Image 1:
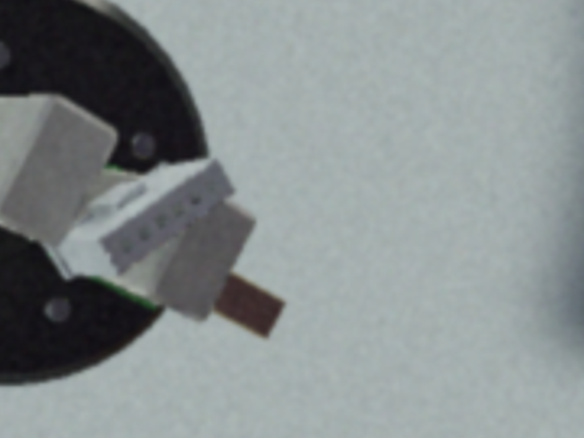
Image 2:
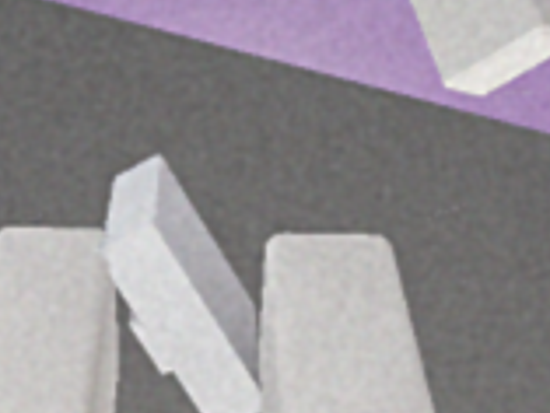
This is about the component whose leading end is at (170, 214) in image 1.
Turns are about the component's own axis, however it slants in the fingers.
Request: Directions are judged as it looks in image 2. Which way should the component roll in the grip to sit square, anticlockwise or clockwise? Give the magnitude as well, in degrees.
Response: clockwise, 30.4 deg
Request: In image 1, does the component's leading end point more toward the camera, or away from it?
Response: toward
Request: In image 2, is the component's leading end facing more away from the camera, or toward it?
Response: away
